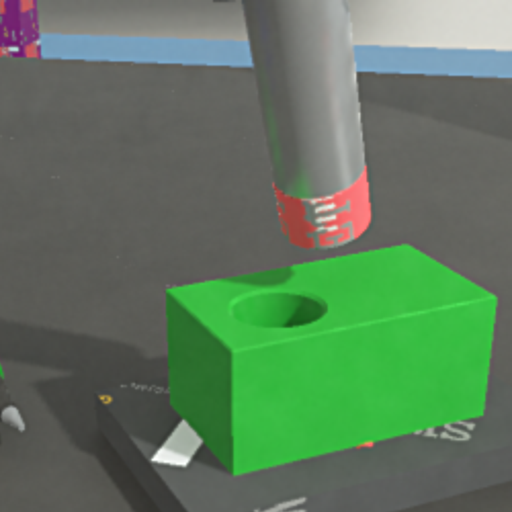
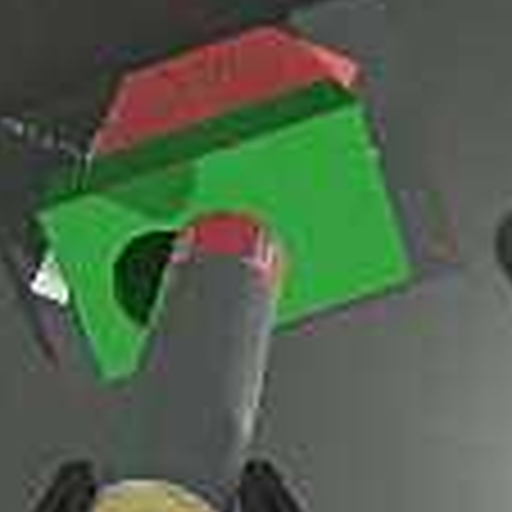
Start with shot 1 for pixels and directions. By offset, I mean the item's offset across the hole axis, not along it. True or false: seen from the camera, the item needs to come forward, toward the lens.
True

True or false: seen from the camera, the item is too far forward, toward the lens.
False

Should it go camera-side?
Yes.

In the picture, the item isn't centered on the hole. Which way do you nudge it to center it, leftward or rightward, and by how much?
Leftward, 11 mm

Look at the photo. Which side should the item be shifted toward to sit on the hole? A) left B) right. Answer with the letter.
A

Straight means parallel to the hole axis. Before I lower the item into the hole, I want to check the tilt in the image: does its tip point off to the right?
Yes

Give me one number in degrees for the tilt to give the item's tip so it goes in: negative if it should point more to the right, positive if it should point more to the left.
+8.3°

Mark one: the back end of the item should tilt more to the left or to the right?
right

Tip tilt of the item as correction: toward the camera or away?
As correction, the tip should be tilted 18.2° toward the camera.

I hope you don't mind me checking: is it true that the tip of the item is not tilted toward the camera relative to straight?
Yes
